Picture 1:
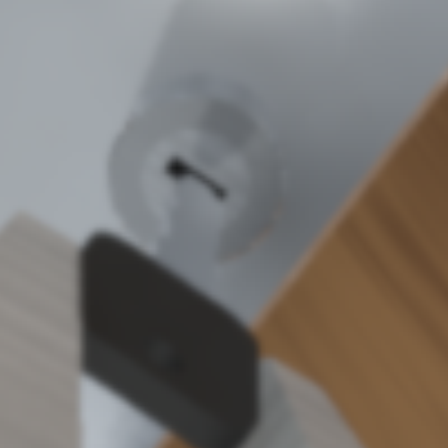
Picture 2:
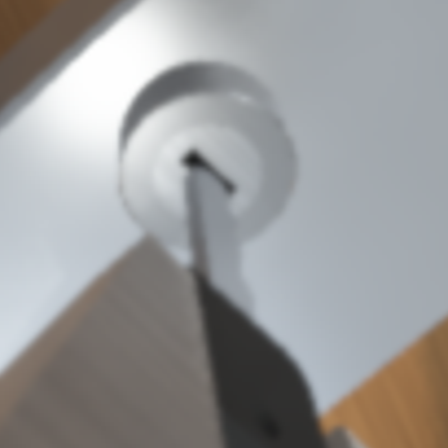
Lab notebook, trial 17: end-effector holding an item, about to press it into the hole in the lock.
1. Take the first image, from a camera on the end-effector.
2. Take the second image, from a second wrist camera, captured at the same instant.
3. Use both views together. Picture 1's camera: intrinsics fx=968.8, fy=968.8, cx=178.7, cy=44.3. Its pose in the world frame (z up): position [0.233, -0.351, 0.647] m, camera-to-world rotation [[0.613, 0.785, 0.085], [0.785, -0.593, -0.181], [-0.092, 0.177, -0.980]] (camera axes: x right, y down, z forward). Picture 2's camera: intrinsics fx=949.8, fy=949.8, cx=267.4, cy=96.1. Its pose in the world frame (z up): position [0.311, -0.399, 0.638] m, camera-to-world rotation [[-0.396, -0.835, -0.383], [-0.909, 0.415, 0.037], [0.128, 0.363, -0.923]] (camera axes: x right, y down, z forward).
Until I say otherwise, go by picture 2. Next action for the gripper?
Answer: It's lined up and straight, so slide it straight in.
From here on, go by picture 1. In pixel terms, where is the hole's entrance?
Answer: (195, 181)
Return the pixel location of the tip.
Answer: (194, 186)
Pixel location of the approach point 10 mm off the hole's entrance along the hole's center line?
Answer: (189, 207)
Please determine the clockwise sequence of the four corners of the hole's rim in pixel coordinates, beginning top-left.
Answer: (174, 154), (229, 192), (216, 208), (162, 170)
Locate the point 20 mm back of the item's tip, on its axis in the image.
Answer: (180, 247)
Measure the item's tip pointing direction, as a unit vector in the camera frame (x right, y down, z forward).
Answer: [0.09, -0.18, 0.98]
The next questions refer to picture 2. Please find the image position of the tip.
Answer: (209, 182)
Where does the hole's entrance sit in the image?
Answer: (208, 175)
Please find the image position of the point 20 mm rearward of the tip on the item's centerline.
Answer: (222, 265)
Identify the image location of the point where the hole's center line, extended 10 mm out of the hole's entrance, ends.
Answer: (214, 211)
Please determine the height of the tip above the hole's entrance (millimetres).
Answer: 2.2
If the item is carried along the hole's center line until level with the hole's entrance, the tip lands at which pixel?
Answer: (208, 175)
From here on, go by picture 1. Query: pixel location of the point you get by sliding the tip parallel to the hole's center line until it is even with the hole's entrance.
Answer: (195, 181)
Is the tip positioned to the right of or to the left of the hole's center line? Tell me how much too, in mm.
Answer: 0.0 mm
